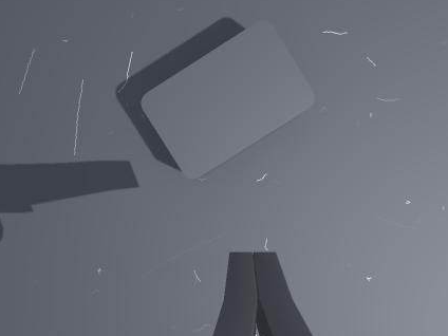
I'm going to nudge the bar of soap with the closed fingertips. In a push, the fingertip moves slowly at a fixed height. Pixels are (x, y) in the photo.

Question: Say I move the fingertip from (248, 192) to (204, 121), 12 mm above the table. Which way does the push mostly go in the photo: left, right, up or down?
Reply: up

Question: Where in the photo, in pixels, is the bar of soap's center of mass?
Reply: (227, 105)

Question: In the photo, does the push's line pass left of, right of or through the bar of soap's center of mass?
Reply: Left of it

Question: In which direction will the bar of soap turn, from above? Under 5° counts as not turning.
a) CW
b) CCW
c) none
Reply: a
